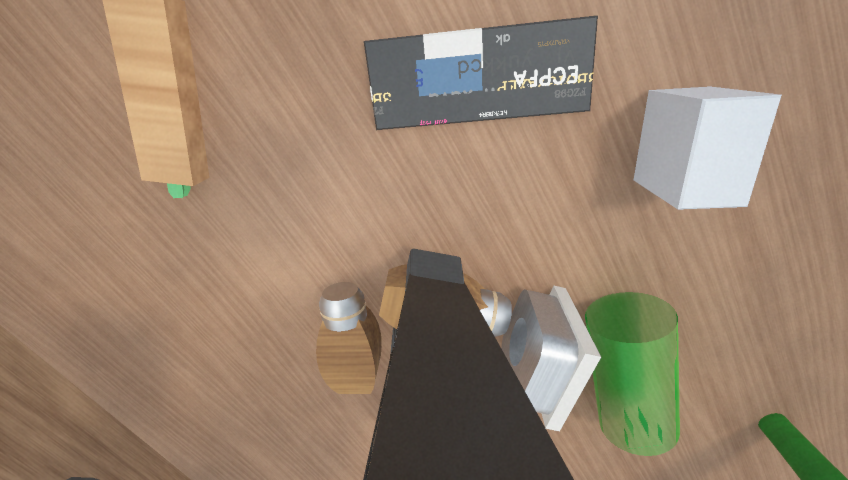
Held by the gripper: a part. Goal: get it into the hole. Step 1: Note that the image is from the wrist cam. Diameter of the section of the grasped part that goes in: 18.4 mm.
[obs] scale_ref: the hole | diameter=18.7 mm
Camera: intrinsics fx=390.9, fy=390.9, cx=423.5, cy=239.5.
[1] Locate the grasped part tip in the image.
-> (505,316)
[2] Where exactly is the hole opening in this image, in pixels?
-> (517,341)
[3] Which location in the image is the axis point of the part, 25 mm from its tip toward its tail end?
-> (445,304)
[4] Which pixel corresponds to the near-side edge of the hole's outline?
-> (525,344)
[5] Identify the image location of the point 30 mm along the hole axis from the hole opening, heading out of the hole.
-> (443,324)
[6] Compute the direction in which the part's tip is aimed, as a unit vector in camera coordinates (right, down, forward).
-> [0.98, 0.21, 0.07]
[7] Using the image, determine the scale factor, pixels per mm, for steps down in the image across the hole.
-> 2.6
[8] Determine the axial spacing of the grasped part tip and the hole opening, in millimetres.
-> 5
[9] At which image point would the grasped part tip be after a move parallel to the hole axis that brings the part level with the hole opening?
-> (517,319)
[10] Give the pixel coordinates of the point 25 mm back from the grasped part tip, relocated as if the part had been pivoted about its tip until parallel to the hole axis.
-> (445,303)
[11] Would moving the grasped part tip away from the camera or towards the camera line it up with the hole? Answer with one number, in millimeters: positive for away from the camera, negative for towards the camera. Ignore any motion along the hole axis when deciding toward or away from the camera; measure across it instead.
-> -4
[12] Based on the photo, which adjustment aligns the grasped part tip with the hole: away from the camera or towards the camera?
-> Towards
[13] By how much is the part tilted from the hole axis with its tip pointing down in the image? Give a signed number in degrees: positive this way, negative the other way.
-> -1.3
